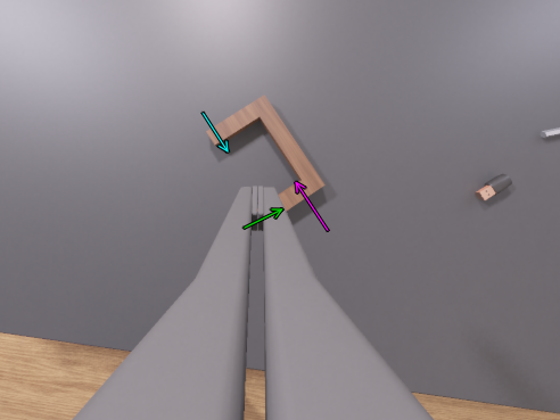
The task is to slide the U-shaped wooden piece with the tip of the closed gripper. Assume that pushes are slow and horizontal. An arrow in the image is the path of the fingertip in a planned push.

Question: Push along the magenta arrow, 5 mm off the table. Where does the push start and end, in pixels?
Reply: From (327, 230) to (296, 182)

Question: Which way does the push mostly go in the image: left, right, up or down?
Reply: up

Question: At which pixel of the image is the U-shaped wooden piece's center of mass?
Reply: (272, 153)

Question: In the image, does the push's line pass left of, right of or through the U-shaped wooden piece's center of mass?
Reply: Through it

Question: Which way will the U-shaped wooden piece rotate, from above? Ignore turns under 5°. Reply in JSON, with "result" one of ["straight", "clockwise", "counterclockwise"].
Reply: {"result": "straight"}
